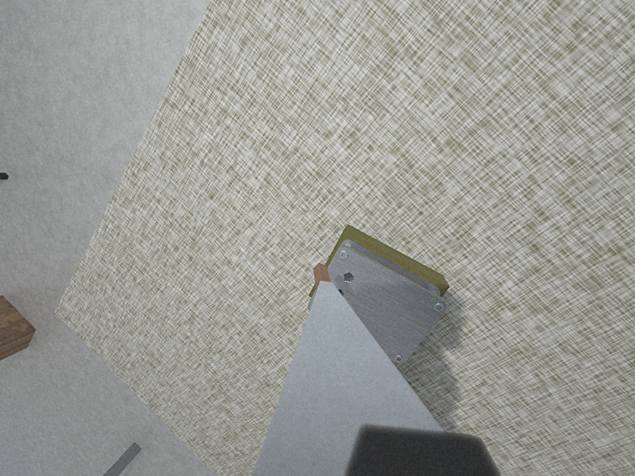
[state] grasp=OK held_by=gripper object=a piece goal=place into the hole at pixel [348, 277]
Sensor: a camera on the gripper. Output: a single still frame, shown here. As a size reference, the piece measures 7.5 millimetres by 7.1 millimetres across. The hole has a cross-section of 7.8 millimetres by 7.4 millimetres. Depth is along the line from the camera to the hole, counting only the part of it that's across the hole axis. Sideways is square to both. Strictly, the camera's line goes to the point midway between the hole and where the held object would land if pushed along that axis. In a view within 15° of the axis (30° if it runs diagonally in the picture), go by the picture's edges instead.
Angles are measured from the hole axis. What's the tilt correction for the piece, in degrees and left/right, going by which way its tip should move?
18.9° right
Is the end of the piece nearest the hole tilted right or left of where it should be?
left
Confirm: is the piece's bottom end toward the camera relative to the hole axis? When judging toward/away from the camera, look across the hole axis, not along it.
yes
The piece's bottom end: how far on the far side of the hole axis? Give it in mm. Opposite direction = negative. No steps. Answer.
-16.1
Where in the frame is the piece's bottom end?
(320, 269)
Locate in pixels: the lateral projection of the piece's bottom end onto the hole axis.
(337, 307)
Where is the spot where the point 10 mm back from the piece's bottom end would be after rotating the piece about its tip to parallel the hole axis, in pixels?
(315, 276)
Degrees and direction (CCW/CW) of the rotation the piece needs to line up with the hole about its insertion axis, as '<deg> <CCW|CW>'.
15.9 CW
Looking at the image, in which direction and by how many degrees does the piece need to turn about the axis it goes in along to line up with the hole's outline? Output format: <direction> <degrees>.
clockwise 15.9
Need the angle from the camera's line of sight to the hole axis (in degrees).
24.2°
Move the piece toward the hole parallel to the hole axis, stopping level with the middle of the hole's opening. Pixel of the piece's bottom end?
(335, 247)
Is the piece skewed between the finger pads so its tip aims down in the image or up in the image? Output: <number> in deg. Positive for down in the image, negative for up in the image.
5.6
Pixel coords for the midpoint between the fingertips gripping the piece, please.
(322, 299)
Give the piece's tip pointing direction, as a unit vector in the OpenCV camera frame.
[-0.08, -0.30, 0.95]
